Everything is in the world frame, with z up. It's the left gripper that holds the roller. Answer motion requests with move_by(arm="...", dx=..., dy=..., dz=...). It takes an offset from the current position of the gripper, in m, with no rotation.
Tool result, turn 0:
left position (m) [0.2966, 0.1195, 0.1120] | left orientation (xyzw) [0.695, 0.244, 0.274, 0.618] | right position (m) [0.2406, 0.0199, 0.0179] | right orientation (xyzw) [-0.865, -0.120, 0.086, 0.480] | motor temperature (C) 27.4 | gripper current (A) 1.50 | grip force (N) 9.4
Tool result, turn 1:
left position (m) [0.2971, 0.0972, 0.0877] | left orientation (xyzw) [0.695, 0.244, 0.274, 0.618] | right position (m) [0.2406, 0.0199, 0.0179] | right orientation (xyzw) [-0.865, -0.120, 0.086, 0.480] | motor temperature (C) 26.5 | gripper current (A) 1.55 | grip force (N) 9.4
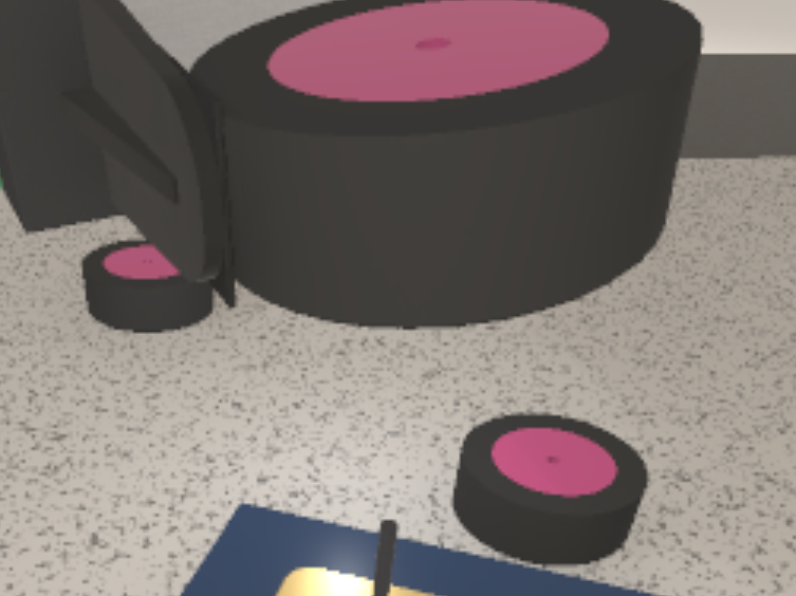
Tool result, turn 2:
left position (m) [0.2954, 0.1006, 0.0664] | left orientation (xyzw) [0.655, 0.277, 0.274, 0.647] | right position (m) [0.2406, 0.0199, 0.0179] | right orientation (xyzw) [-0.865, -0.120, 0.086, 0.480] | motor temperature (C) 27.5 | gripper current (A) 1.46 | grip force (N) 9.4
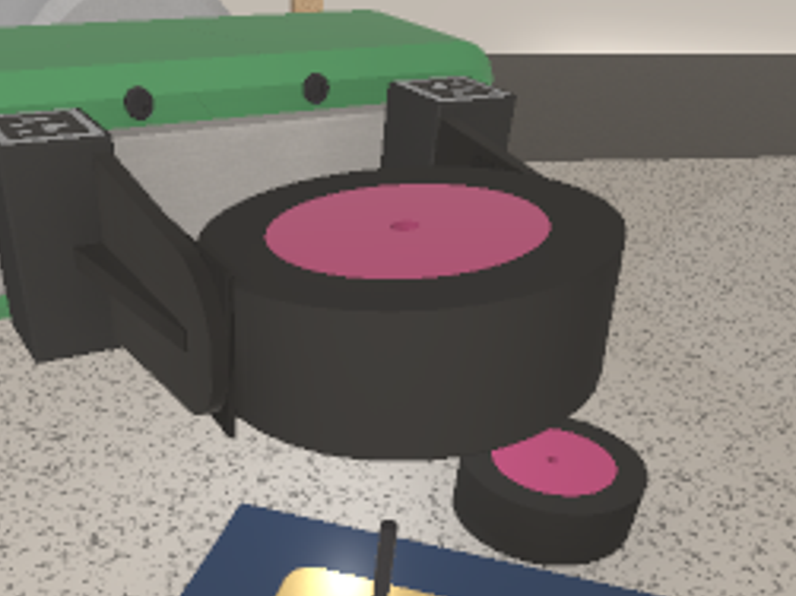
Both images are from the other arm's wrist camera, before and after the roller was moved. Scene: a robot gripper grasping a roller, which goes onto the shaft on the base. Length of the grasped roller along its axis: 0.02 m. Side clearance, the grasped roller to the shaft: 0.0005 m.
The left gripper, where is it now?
[0.2954, 0.1006, 0.0664]
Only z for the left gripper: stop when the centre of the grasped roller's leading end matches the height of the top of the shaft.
move_by(arm="left", dx=0.0000, dy=0.0000, dz=-0.0308)
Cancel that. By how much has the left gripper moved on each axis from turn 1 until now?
[-0.0017, 0.0034, -0.0213]
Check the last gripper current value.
1.46 A
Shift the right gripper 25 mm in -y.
move_by(arm="right", dx=0.0000, dy=-0.0250, dz=0.0000)
